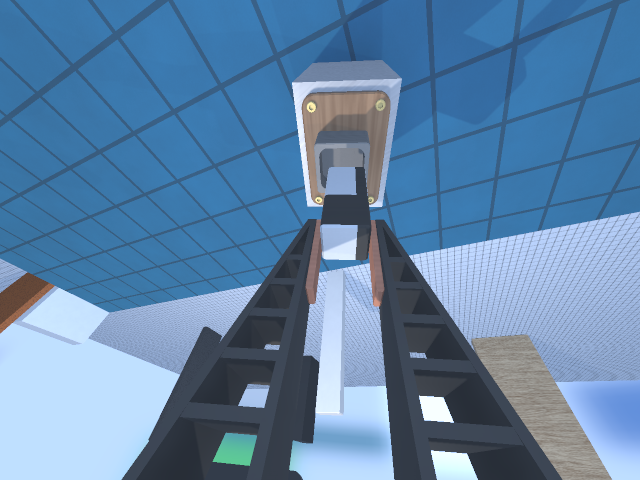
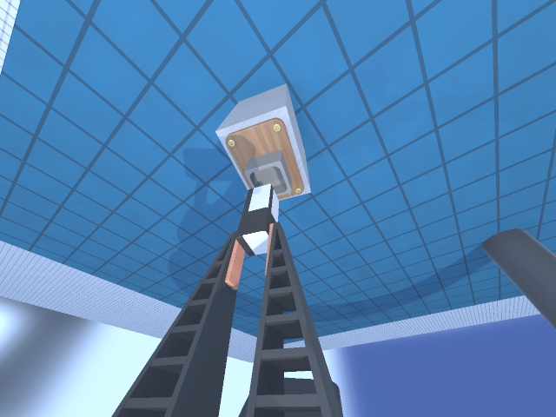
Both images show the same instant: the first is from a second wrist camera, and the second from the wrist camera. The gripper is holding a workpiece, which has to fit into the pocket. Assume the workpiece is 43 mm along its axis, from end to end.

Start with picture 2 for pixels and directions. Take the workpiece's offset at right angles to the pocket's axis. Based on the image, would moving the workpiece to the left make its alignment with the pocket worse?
Yes
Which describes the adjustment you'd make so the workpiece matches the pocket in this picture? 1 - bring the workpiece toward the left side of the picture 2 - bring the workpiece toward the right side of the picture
2
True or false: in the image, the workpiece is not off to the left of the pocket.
False
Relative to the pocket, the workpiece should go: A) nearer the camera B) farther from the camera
A
